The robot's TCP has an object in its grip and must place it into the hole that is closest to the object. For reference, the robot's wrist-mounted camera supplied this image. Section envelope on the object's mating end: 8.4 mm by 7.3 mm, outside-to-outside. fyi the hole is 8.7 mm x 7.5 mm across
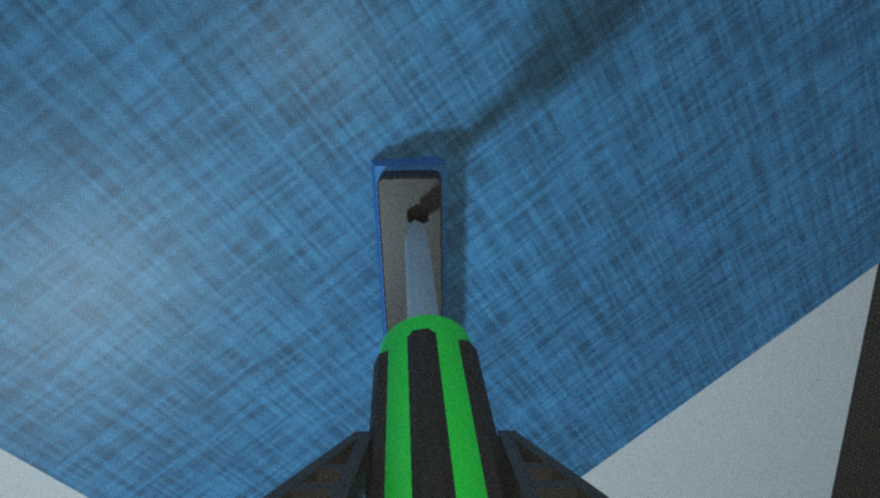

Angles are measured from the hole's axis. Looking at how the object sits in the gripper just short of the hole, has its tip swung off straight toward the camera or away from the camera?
Its tip has swung 2.5° toward the camera.
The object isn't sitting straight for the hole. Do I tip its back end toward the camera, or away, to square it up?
Toward
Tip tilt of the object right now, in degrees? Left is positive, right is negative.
+4.4°
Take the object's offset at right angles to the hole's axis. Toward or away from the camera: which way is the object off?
Away from the camera
